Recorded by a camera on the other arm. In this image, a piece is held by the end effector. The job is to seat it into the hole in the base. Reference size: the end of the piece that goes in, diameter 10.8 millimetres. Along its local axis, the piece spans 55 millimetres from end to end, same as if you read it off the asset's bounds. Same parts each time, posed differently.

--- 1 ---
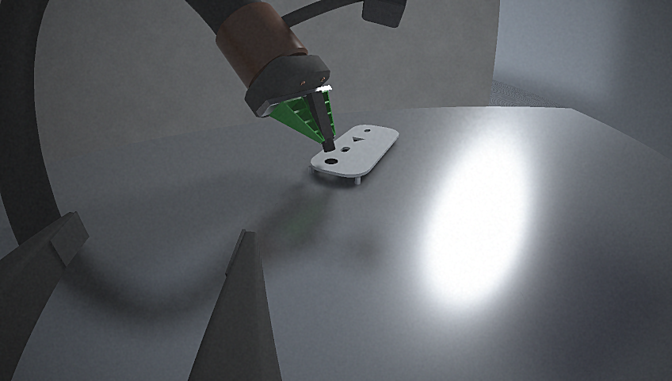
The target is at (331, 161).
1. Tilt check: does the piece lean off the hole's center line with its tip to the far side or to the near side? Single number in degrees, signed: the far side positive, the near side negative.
-13
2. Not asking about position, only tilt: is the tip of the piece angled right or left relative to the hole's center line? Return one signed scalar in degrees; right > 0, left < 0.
15

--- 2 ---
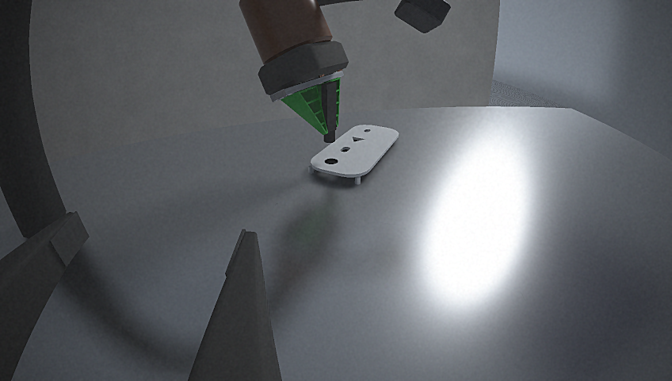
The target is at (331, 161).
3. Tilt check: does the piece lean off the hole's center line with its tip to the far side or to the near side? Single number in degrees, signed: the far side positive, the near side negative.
0
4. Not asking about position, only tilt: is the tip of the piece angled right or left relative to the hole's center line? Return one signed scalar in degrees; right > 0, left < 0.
0

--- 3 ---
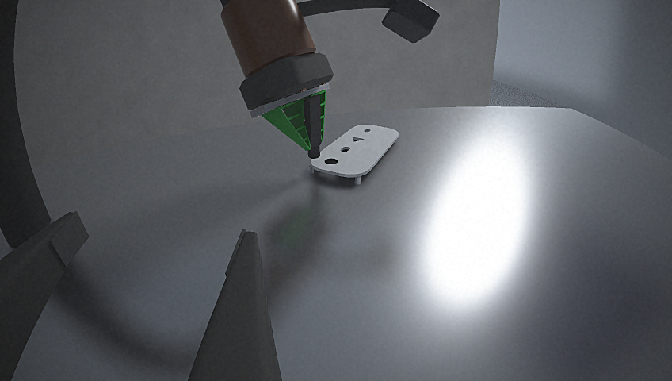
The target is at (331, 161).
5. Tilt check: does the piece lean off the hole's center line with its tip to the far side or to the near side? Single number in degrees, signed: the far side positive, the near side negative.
2
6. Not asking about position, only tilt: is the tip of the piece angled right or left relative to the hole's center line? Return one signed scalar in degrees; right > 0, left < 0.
0

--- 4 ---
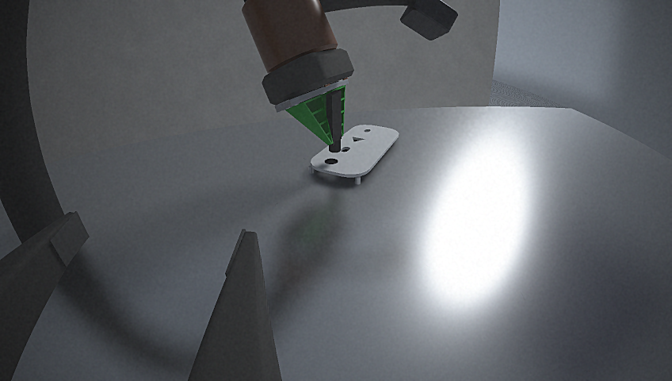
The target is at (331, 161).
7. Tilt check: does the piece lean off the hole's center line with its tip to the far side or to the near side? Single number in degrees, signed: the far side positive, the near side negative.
2
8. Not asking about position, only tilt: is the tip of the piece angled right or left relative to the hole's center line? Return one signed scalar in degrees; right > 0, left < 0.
1

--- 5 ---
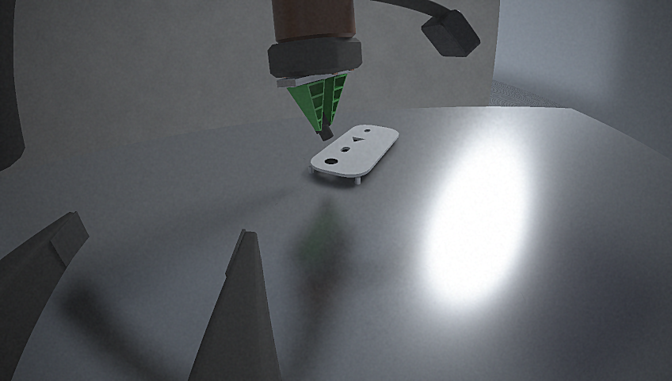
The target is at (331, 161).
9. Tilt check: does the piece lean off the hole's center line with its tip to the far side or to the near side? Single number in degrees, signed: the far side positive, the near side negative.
-9
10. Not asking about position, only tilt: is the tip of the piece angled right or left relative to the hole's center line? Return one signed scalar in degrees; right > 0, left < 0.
26

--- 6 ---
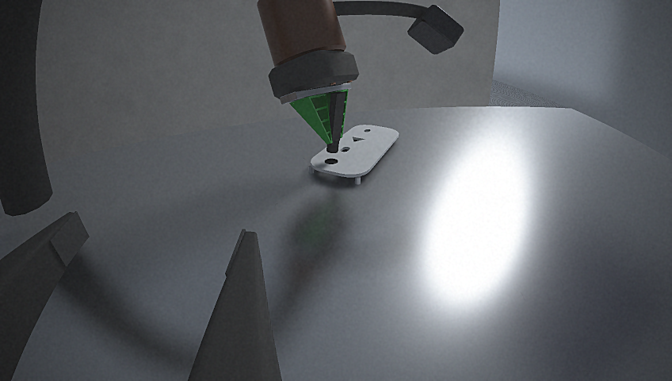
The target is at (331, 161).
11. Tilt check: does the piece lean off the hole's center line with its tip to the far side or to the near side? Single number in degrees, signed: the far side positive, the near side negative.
-4
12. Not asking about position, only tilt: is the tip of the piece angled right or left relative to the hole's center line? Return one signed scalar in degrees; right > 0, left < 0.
-6

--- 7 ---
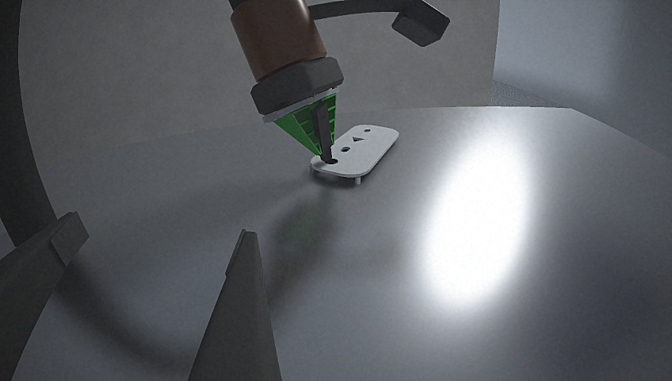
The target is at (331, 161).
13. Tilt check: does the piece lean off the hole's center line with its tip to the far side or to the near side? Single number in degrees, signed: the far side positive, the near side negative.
14
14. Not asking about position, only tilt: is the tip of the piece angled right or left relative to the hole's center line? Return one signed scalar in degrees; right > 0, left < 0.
5
